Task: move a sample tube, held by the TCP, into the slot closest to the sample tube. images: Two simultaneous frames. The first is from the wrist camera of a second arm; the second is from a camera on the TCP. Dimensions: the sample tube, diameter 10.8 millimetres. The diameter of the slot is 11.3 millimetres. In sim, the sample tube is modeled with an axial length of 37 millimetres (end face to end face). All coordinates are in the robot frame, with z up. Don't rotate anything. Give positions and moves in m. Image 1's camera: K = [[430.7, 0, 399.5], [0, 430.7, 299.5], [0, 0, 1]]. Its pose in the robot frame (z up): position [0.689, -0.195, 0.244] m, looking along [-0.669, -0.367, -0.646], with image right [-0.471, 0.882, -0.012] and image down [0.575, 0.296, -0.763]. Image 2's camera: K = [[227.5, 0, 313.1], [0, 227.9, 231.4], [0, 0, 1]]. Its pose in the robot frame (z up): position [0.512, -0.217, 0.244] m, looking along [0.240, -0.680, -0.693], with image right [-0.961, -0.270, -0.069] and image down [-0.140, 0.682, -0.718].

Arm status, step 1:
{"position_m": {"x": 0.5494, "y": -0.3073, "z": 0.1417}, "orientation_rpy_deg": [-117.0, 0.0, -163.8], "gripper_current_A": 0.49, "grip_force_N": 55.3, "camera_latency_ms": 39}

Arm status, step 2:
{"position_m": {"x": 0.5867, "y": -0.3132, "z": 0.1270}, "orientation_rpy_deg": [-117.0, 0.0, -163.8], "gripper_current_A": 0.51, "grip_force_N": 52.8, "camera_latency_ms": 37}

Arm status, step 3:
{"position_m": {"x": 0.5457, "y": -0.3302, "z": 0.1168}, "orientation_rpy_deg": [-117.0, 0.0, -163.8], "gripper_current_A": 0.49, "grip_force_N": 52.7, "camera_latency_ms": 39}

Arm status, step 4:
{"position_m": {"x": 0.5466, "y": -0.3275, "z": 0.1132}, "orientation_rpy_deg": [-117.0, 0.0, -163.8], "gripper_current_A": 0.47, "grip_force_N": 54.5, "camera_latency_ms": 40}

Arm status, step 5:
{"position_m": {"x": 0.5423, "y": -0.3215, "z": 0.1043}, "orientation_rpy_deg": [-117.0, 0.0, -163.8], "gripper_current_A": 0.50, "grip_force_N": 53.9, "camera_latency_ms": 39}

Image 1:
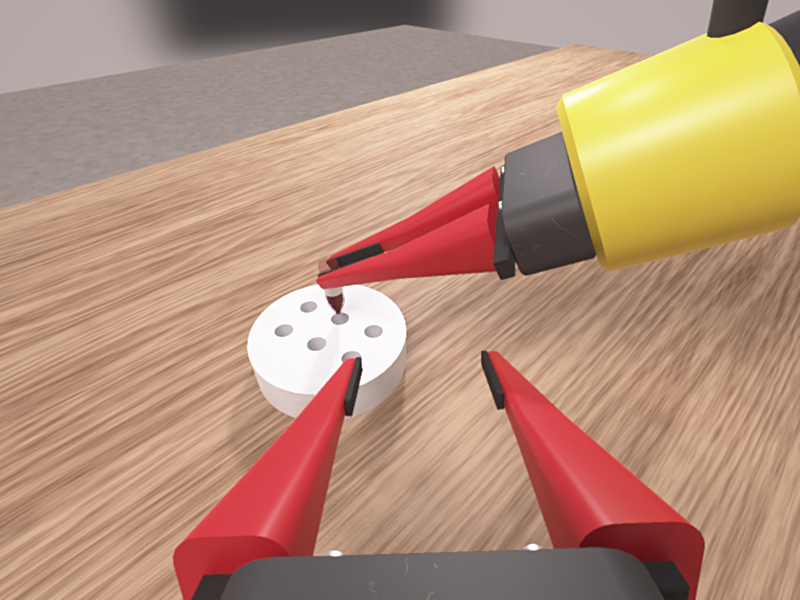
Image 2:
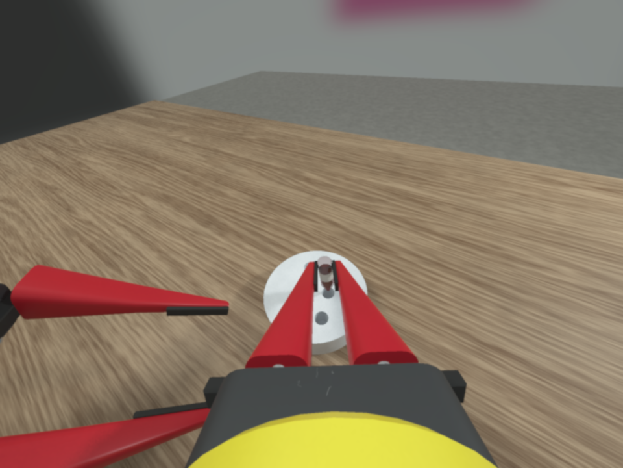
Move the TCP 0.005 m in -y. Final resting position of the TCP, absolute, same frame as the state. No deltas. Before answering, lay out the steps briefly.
Now at {"x": 0.5423, "y": -0.3215, "z": 0.1043}
Move by {"x": 0.0000, "y": -0.0050, "z": 0.0000}
x: 0.5423 + 0.0000 = 0.5423
y: -0.3215 - 0.0050 = -0.3265
z: 0.1043 + 0.0000 = 0.1043
Answer: {"x": 0.5423, "y": -0.3265, "z": 0.1043}
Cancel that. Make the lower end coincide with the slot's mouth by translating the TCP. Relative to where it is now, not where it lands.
{"x": 0.0001, "y": 0.0007, "z": -0.0041}
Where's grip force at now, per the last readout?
53.9 N
